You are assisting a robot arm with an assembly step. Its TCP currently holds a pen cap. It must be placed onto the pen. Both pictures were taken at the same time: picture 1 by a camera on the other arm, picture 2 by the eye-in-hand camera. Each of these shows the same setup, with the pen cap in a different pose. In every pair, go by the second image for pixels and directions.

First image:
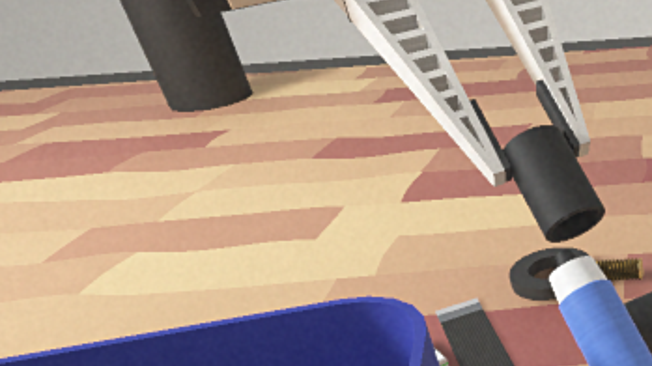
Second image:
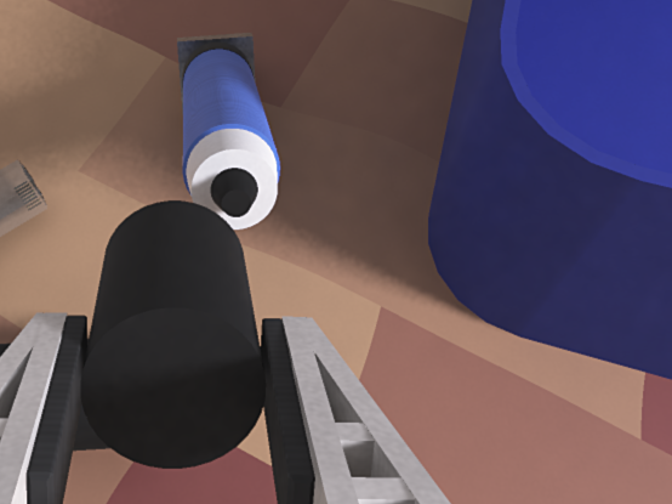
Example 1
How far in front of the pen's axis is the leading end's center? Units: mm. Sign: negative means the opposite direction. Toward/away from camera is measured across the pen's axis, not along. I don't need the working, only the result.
-5.3
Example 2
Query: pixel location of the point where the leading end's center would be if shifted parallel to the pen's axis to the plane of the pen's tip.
(175, 238)
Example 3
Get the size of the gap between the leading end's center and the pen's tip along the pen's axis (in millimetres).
9.5

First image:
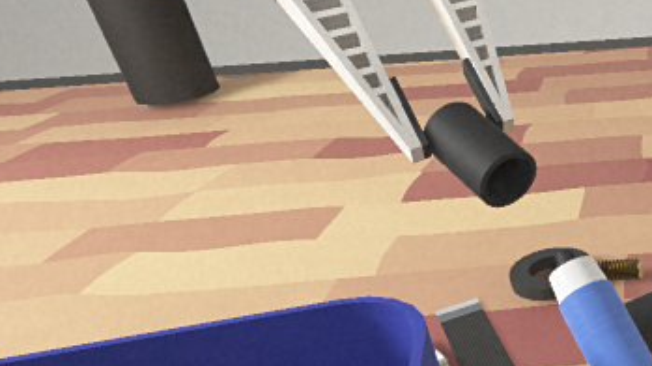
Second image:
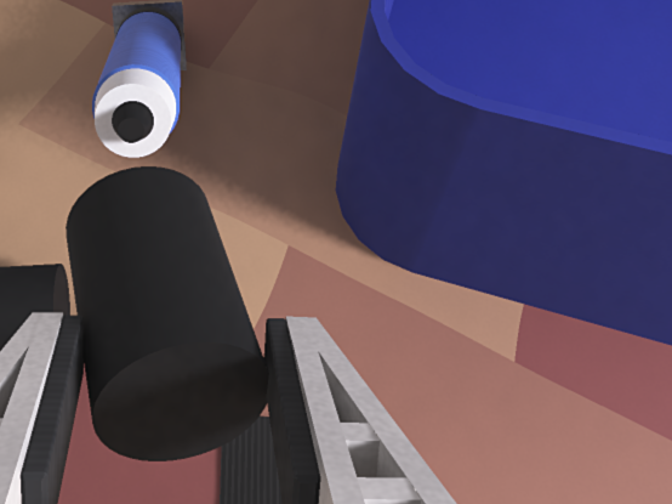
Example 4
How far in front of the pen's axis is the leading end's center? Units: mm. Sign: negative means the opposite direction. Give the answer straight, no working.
-3.6
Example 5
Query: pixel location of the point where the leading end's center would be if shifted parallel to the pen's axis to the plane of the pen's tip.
(147, 152)
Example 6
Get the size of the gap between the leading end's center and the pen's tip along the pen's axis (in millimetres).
31.0

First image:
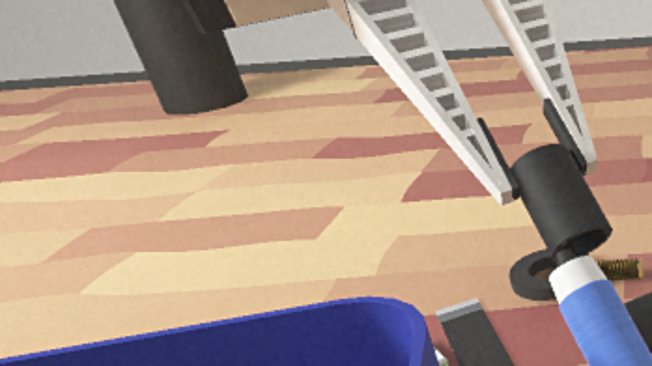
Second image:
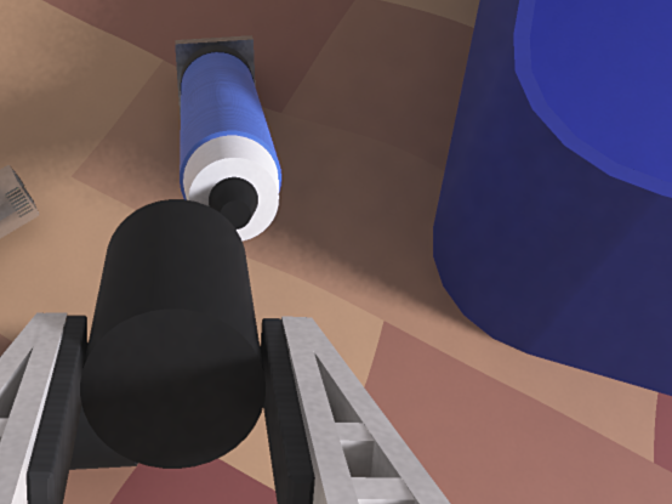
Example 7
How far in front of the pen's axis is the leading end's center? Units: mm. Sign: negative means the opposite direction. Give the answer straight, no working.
-6.0
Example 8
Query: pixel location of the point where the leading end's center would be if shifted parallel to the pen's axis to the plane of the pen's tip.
(176, 255)
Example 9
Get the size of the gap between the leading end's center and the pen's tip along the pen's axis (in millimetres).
2.9

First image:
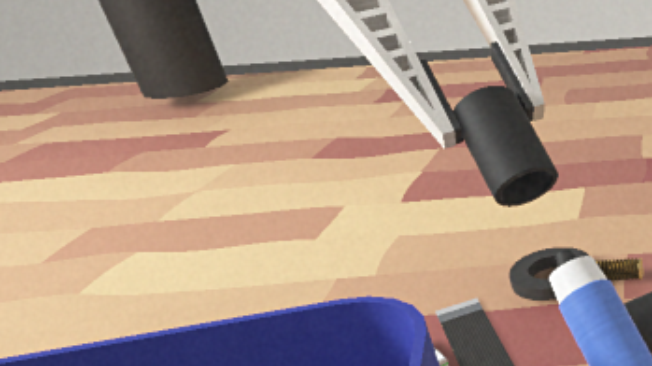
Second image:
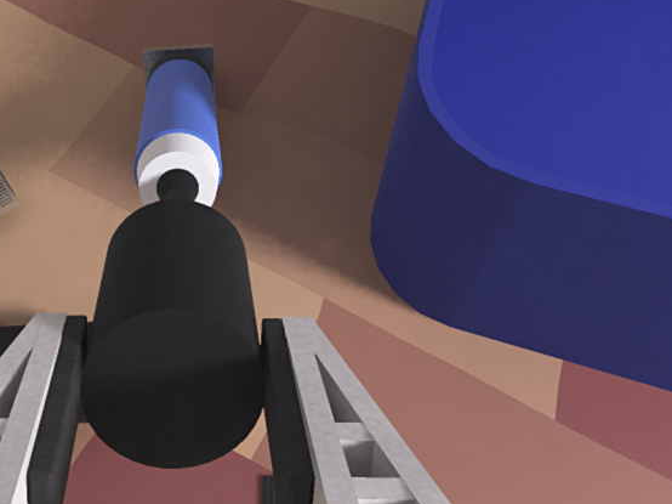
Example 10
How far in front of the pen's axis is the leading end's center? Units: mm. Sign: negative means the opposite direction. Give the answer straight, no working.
0.0
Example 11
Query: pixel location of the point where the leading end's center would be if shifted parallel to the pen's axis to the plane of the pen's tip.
(177, 200)
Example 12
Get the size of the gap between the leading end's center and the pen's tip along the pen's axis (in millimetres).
24.5

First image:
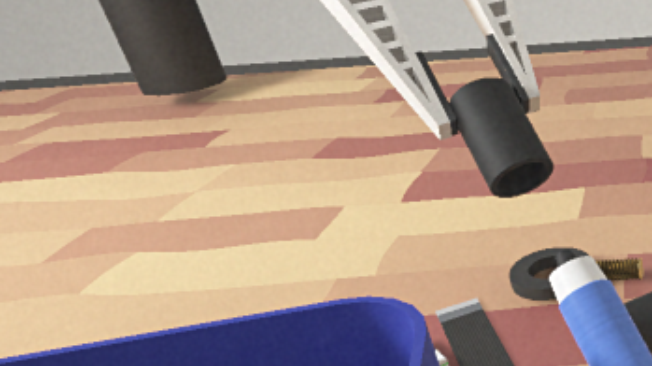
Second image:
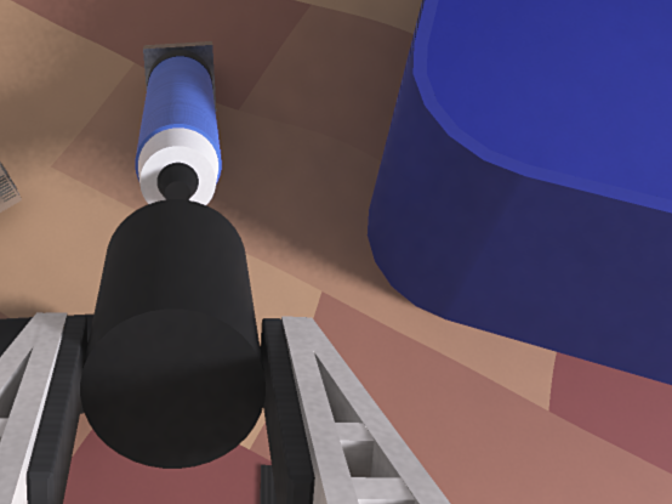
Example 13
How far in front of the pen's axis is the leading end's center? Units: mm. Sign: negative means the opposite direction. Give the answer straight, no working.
0.0
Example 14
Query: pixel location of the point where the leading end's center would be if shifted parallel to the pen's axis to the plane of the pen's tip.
(177, 193)
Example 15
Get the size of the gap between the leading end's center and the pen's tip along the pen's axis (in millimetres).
27.8

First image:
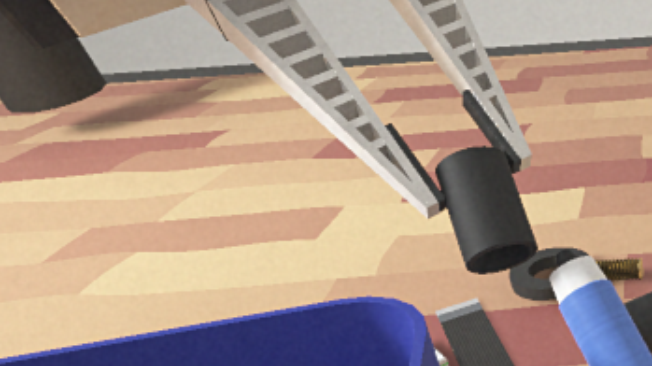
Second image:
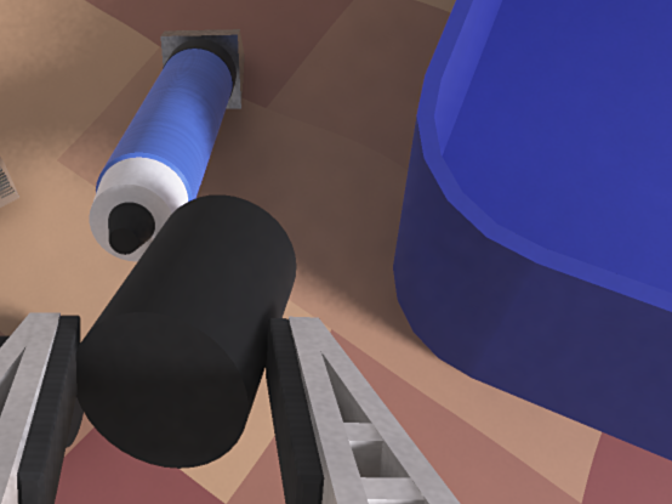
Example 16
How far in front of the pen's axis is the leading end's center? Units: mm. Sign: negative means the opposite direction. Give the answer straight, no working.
6.2
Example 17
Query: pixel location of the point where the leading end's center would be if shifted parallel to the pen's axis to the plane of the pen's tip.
(230, 242)
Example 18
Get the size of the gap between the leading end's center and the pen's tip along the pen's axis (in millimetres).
4.8
